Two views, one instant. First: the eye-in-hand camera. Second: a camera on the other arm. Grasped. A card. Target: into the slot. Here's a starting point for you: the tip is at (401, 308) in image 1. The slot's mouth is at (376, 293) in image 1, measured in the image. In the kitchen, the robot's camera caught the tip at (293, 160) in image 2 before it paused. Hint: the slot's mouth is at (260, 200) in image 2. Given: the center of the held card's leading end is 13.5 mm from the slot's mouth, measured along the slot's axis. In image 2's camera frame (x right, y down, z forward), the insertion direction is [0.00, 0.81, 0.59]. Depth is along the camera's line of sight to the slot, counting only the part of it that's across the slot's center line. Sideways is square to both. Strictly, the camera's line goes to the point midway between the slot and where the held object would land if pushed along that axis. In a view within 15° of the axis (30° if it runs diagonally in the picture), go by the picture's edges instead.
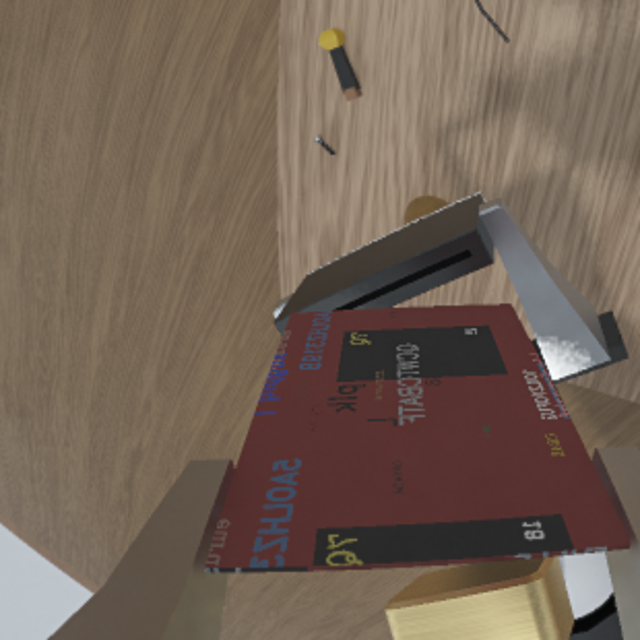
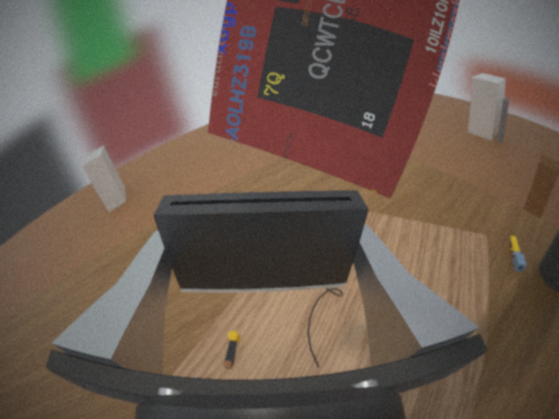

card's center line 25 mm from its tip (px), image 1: (404, 351)
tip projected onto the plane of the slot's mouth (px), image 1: (408, 286)
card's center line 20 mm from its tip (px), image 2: (311, 86)
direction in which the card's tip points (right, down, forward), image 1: [-0.08, -0.51, 0.86]

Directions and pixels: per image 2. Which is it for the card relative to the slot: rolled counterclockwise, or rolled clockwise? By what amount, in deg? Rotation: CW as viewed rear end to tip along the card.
clockwise, 26.3 degrees

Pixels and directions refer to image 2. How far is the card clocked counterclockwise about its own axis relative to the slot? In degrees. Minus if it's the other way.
-26.3
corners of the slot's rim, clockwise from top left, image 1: (292, 329), (468, 249), (471, 256), (296, 335)

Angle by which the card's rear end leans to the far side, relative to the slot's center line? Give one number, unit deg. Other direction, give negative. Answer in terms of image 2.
0.8
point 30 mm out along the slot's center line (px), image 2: (258, 97)
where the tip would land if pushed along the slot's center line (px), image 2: (291, 203)

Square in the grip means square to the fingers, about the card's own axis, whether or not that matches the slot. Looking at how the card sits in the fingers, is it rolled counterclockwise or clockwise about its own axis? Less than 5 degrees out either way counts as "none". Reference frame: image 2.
none

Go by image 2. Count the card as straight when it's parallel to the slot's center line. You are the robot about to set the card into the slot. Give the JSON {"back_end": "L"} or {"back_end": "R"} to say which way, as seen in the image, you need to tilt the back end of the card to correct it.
{"back_end": "L"}

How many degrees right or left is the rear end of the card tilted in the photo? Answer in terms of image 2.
10.7° right.

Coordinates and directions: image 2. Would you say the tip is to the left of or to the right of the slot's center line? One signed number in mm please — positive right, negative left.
8.9

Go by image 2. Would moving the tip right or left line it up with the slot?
left
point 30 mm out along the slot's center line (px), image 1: (353, 349)

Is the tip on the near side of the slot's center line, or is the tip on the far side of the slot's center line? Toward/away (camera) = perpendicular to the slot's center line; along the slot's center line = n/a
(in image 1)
near side

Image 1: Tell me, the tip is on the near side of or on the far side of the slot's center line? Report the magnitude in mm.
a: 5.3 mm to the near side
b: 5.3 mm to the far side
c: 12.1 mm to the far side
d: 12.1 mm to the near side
a
